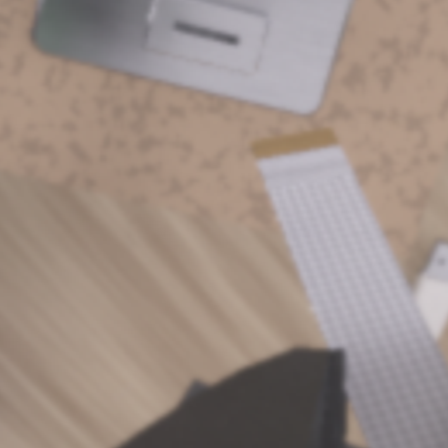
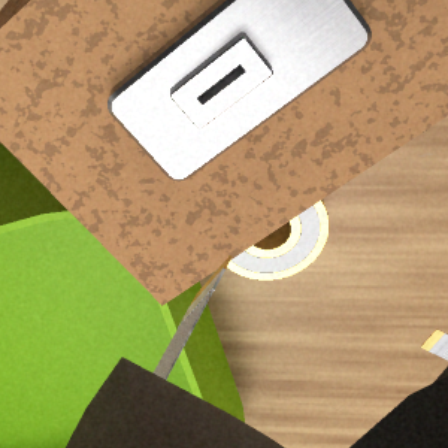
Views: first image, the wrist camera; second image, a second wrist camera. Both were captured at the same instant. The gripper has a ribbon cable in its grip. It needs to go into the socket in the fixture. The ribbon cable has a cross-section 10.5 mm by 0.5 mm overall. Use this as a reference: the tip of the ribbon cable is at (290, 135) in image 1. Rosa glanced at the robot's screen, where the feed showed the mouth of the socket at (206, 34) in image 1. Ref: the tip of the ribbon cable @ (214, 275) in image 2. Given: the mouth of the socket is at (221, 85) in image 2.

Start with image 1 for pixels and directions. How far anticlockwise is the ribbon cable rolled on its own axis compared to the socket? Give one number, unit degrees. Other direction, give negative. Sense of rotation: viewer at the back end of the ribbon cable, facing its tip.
18.8
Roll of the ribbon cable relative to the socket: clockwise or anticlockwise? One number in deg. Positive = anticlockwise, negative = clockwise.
18.8
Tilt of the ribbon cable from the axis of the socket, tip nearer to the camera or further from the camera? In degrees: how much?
nearer, 14.7 deg
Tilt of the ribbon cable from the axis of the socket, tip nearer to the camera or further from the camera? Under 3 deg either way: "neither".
nearer
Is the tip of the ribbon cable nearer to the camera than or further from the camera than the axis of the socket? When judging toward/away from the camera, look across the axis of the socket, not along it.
nearer
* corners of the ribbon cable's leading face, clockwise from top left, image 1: (250, 140), (331, 126), (331, 129), (250, 143)
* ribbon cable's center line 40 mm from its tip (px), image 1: (394, 372)
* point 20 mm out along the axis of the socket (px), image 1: (203, 70)
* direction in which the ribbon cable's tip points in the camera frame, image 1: [-0.34, -0.56, 0.76]
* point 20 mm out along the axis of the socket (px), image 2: (225, 117)
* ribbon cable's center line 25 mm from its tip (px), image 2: (163, 368)
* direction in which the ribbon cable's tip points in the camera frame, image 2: [0.39, -0.47, 0.79]
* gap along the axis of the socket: 59.5 mm
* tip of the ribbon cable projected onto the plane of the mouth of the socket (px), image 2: (205, 137)
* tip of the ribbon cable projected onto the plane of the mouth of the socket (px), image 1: (273, 9)
